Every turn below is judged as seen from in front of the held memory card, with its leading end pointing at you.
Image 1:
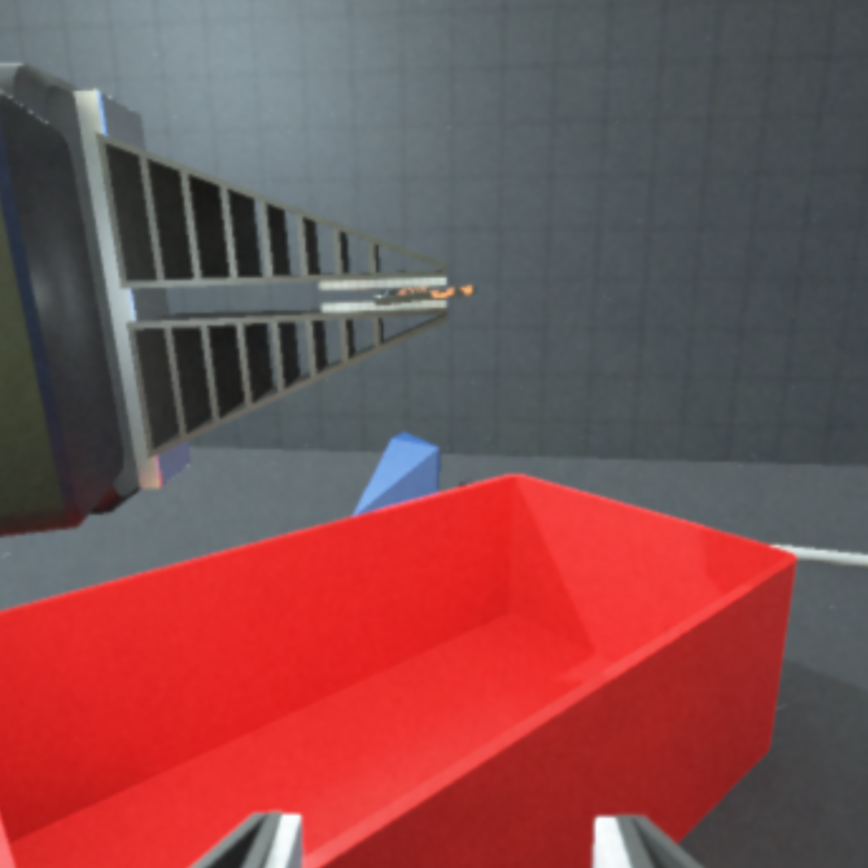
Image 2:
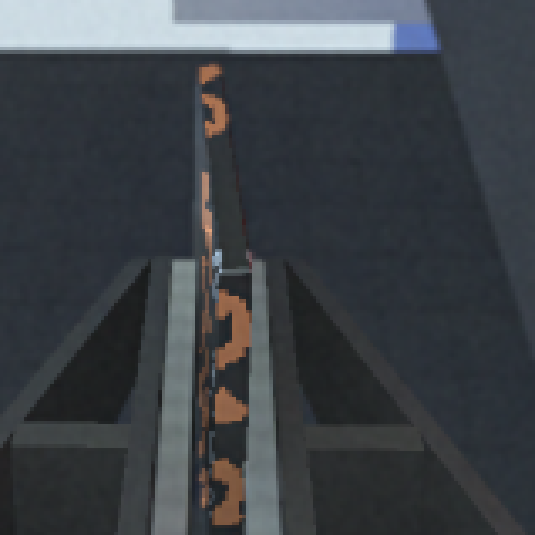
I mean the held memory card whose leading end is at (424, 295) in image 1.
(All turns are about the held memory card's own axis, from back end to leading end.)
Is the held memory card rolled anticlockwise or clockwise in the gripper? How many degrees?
anticlockwise, 5 degrees
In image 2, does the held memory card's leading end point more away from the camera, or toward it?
toward
